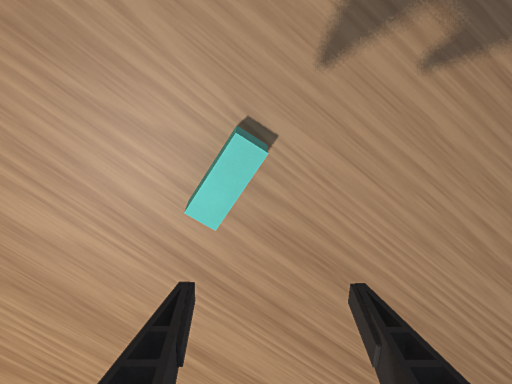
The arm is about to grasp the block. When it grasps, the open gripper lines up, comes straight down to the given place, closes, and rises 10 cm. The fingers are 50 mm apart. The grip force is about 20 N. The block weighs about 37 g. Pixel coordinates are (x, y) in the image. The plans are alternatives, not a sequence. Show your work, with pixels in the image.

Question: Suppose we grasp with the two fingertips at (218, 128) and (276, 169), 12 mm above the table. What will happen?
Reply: Way in: clear.
The fingers overlap it by 11 mm from their tips.
Width at the pads: 25 mm
Once gripped, the pads press on it head-on.
Weight: about 37 g
Center of mass: (225, 178), 26 mm horizontally from the middle of where it's gripped
The pads can hold that.
Answer: It's held firmly, and lifts cleanly.

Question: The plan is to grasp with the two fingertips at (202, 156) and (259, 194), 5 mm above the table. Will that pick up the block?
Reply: Way in: clear.
The fingers overlap it by 18 mm from their tips.
Width at the pads: 26 mm
Once gripped, the pads press on it head-on.
Weight: about 37 g
Center of mass: (225, 178), 2 mm horizontally from the middle of where it's gripped
The pads can hold that.
Answer: Yes.
